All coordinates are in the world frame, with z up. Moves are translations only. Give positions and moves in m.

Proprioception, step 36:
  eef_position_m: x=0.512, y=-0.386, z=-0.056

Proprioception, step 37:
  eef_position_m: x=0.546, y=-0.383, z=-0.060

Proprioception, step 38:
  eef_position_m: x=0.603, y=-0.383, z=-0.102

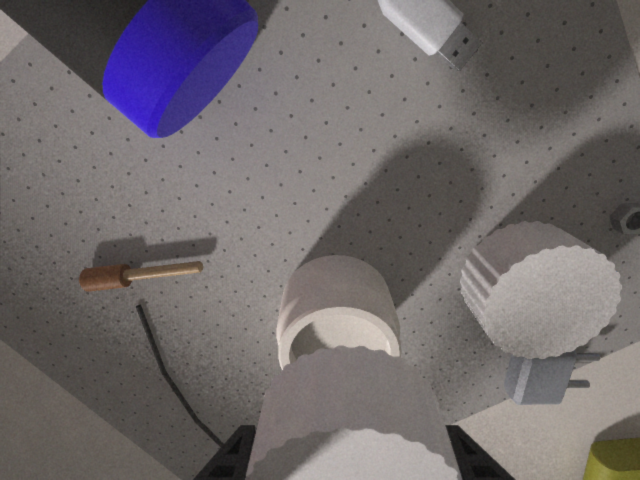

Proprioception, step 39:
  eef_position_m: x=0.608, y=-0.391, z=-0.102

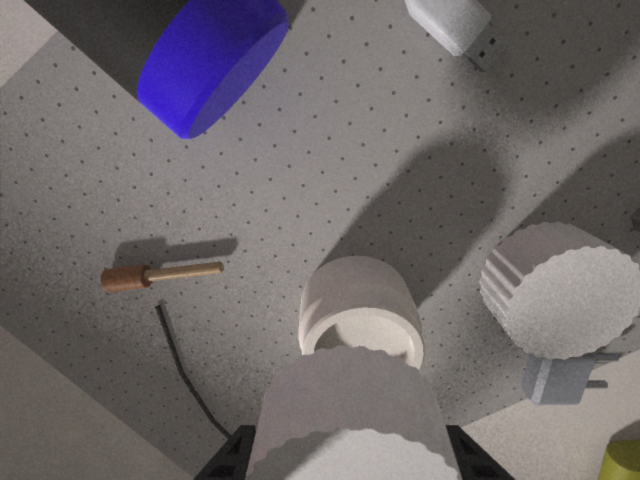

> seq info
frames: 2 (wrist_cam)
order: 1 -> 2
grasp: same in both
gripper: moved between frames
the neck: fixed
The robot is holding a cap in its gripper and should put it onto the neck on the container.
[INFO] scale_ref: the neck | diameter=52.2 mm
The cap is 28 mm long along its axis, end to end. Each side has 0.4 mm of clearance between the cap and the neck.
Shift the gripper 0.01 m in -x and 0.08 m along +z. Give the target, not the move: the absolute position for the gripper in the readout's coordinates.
x=0.598, y=-0.391, z=-0.022
